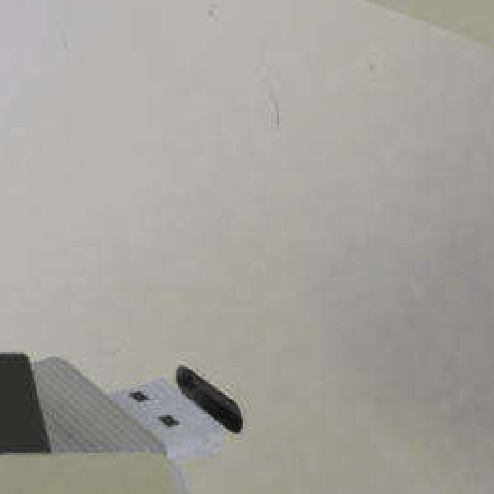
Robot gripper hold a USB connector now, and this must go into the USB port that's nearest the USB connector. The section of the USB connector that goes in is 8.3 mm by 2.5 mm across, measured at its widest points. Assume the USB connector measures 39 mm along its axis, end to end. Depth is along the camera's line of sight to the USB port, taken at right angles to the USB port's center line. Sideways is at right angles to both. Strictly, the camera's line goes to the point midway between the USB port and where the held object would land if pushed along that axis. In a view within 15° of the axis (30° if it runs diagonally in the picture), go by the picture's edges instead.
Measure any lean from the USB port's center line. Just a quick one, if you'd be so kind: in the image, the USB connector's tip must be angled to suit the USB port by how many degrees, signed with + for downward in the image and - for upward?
-2.5°
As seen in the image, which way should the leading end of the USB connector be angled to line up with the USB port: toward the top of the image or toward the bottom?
top
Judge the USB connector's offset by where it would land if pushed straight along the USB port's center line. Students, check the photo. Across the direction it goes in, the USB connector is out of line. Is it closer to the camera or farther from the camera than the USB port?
Closer
